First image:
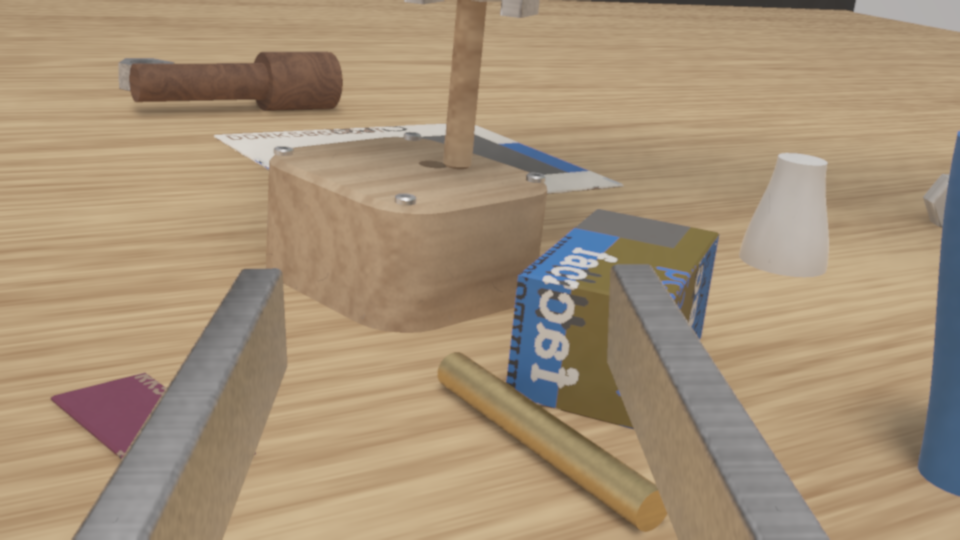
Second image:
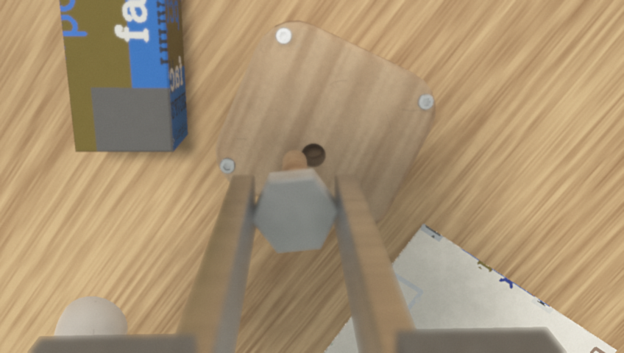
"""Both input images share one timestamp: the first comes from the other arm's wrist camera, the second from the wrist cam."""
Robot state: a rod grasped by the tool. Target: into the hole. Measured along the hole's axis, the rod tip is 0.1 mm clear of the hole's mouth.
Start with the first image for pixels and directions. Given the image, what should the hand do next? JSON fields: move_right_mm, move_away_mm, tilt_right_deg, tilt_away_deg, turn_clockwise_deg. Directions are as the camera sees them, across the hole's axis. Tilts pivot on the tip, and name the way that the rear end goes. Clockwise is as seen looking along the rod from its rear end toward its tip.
{"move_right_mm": -5.4, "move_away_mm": 0.5, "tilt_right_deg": 0, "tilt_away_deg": 0, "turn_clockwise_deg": 0}
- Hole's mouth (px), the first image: (433, 164)
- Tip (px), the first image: (456, 166)
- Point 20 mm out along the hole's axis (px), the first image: (440, 77)
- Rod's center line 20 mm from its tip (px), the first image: (464, 79)
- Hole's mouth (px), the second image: (313, 155)
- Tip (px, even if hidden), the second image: (294, 160)
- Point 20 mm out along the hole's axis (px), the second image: (316, 175)
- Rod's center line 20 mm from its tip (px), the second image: (294, 181)
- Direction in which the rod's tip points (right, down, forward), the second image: [-0.03, -0.28, 0.96]
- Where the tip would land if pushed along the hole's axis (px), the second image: (294, 160)
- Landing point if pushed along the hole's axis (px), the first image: (456, 167)
